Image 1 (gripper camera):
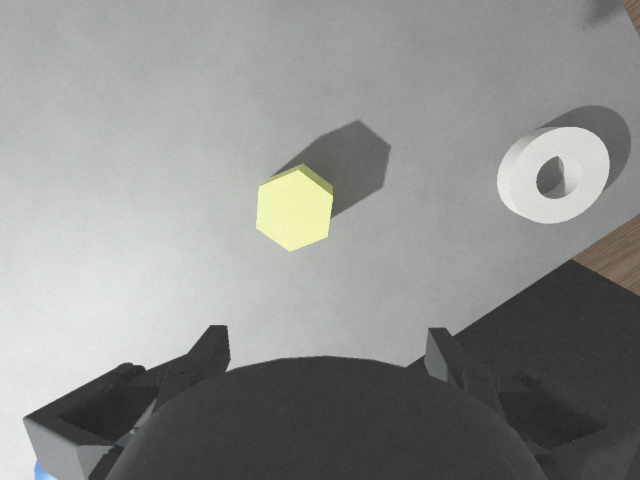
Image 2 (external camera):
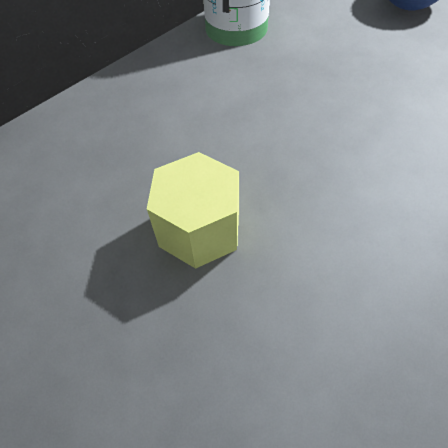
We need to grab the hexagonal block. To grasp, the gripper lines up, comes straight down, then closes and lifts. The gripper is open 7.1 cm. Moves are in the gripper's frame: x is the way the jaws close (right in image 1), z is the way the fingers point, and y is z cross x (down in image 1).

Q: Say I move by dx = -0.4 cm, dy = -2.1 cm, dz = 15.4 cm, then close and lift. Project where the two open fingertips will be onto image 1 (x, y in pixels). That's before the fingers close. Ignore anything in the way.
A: (277, 198) and (368, 198)

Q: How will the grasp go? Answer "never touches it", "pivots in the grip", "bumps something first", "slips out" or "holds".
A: bumps something first
